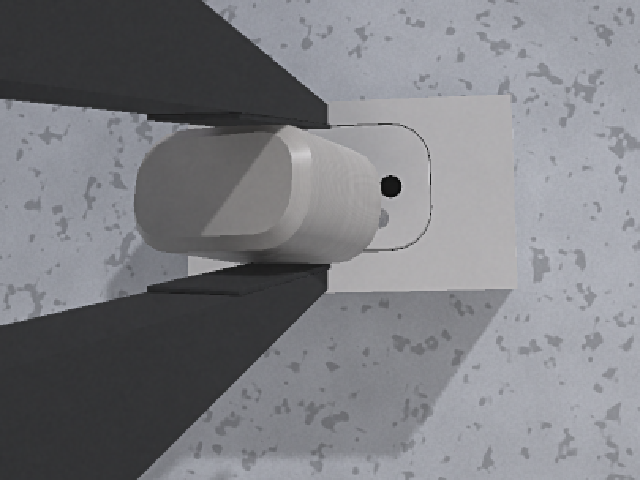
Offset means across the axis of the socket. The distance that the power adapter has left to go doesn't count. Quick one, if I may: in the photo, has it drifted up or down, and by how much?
Down, 8.4 mm
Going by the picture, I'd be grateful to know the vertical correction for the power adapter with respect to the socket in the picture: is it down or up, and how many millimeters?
Up, 8.4 mm
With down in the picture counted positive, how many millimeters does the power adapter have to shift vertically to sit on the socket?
-8.4 mm
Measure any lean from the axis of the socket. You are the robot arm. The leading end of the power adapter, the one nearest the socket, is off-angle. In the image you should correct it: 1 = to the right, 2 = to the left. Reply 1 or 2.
2
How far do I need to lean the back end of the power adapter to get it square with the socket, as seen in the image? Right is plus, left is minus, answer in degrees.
20°
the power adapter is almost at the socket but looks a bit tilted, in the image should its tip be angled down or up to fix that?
its tip should be angled up.
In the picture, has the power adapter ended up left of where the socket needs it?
No
